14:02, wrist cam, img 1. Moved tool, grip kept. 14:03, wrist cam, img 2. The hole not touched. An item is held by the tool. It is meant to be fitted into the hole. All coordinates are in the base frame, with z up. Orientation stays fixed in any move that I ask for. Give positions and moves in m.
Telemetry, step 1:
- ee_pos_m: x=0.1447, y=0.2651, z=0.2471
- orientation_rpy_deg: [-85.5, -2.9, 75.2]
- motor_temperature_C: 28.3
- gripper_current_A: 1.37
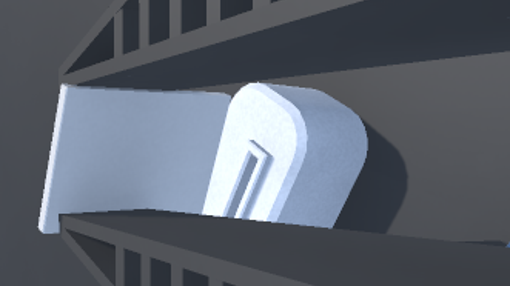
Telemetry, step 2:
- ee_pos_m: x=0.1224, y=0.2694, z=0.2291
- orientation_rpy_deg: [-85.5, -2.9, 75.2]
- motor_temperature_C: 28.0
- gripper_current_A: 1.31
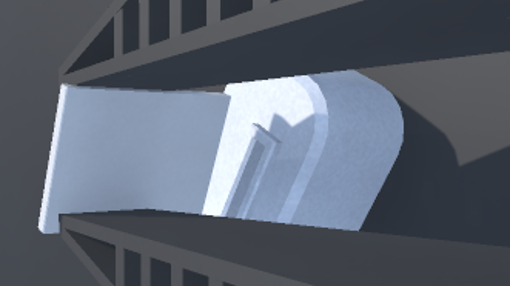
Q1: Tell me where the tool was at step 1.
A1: x=0.1447, y=0.2651, z=0.2471
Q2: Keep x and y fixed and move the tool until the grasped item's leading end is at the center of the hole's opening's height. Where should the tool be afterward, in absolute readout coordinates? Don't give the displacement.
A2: x=0.1224, y=0.2694, z=0.2237
